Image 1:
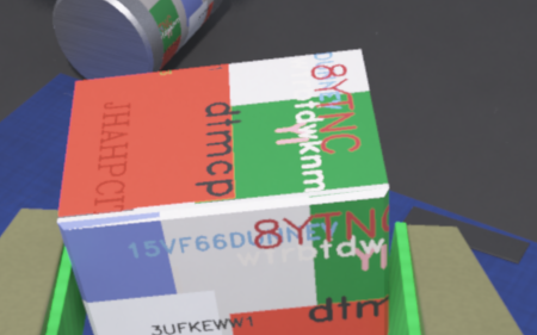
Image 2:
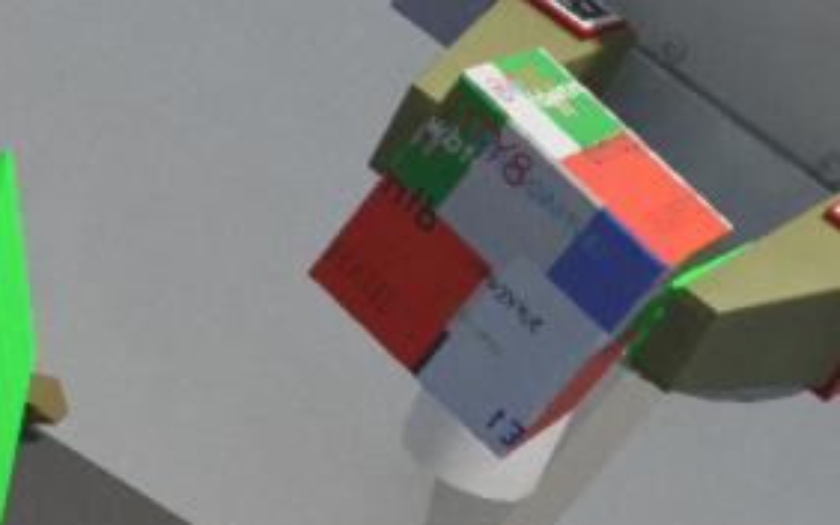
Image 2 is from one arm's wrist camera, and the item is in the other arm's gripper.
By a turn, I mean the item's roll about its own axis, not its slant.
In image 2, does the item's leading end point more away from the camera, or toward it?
Toward

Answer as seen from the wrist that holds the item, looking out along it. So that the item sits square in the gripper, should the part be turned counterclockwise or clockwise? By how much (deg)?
8.1 deg clockwise
